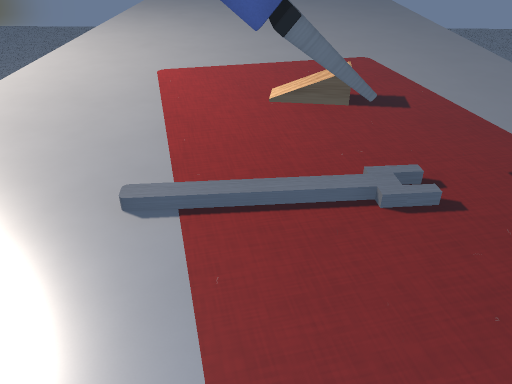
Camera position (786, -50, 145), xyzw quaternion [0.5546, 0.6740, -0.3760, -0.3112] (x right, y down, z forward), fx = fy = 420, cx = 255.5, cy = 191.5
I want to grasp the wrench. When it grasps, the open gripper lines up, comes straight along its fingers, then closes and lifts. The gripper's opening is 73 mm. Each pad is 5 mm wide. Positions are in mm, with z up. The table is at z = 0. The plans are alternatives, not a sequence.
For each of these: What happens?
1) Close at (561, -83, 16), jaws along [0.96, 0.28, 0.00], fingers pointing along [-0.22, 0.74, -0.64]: The fingers miss it, and close on air.
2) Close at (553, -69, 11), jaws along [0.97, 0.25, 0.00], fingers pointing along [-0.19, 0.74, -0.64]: It slips out as the fingers close.
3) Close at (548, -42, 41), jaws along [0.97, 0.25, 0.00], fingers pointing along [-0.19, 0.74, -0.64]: The fingers miss it, and close on air.
